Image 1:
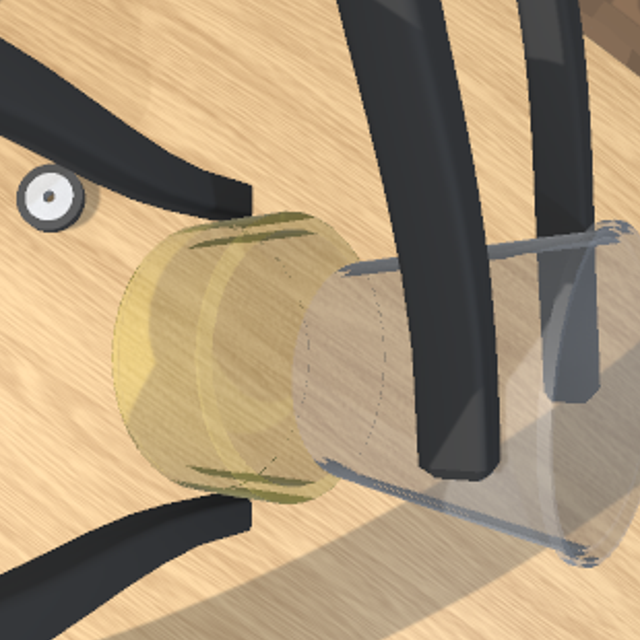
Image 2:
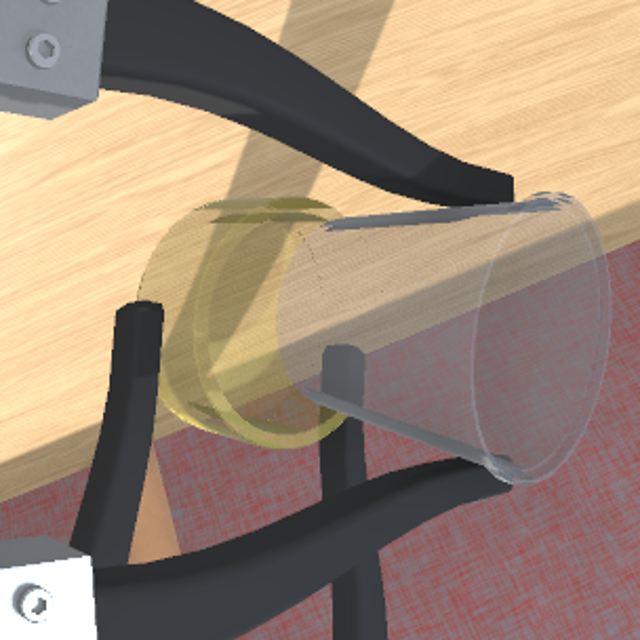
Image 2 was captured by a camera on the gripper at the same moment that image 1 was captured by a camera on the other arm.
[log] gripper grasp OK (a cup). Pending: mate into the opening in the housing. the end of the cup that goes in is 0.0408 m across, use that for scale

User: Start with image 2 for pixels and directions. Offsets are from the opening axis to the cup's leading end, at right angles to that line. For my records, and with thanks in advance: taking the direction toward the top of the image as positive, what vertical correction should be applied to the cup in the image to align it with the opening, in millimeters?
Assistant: -3.8 mm

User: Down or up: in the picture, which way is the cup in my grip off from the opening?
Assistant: up

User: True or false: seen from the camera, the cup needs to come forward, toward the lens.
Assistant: True

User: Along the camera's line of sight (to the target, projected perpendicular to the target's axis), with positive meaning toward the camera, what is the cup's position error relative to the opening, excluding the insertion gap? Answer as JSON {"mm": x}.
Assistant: {"mm": -2.8}

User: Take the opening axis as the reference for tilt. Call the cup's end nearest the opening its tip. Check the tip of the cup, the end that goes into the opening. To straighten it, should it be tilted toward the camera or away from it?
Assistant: Away from it

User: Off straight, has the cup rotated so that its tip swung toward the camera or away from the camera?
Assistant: Toward the camera

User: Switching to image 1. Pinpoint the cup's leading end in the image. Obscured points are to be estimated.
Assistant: (363, 371)

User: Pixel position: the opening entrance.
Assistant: (304, 357)

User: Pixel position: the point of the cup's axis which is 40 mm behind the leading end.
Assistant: (561, 390)

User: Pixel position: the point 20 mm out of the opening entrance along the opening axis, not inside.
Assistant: (391, 358)

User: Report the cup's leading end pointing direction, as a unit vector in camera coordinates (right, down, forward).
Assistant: [-0.67, -0.05, 0.74]

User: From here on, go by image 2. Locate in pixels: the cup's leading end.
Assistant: (344, 312)

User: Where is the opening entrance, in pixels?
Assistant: (298, 324)

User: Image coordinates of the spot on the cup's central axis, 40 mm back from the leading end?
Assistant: (504, 334)

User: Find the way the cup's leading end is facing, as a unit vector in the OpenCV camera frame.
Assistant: [-0.81, -0.09, 0.58]

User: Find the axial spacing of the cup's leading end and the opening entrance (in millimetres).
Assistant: 11.1 mm

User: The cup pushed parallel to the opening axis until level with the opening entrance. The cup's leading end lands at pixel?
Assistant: (309, 308)

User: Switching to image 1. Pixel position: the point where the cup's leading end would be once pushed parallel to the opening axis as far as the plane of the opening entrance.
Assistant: (316, 370)
